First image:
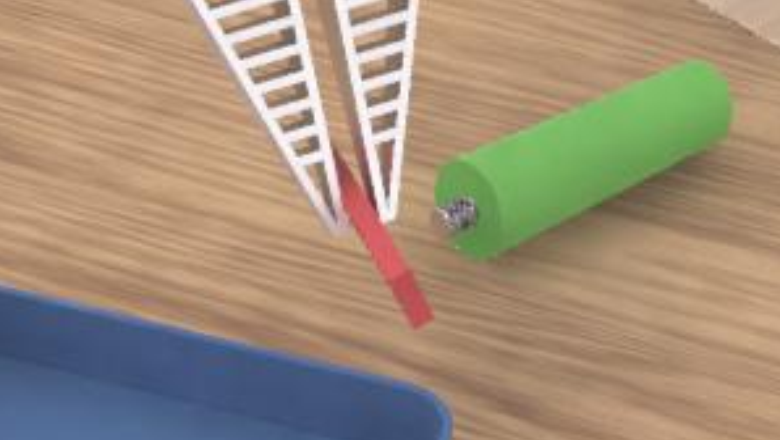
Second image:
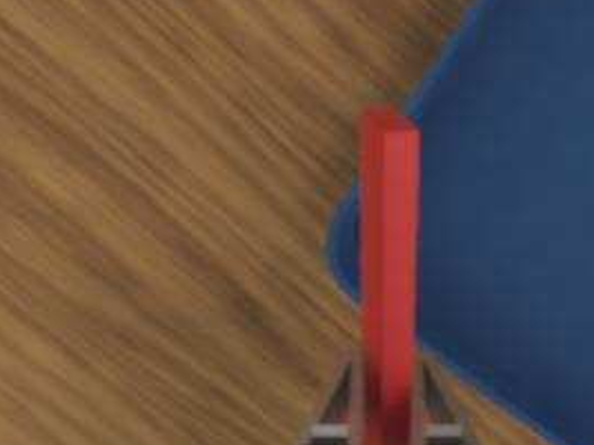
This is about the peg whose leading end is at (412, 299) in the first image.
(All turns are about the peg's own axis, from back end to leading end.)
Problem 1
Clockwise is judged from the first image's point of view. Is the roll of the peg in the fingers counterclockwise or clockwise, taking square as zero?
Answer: Counterclockwise

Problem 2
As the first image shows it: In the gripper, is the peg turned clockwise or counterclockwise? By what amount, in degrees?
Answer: 16° counterclockwise
